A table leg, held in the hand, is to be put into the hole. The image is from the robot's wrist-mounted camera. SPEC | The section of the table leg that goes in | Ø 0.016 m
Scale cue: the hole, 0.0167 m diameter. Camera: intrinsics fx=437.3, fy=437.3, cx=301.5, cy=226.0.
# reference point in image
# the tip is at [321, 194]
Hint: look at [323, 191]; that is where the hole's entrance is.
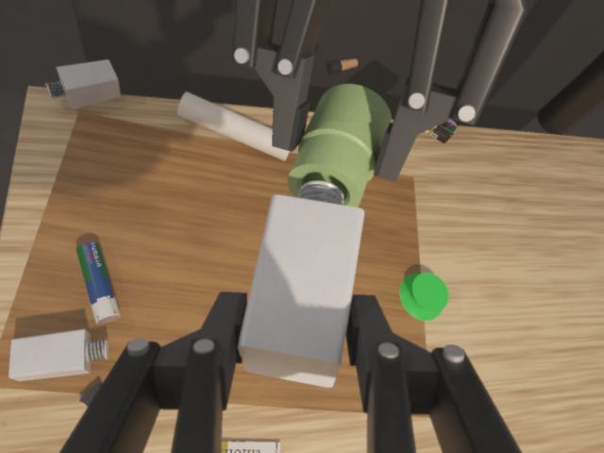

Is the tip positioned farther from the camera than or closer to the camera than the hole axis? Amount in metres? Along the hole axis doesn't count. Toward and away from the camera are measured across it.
Farther, 0.0002 m

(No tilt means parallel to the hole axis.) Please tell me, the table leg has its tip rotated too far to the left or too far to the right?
Too far to the left.

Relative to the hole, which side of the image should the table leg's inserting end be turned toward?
Right

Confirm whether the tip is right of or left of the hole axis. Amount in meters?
Left, 0.0002 m
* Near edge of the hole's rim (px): [328, 177]
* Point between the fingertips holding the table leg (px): [297, 312]
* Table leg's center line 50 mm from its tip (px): [295, 332]
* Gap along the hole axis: 0.0013 m
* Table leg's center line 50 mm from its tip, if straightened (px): [267, 325]
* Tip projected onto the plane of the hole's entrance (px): [322, 191]
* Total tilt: 9 degrees
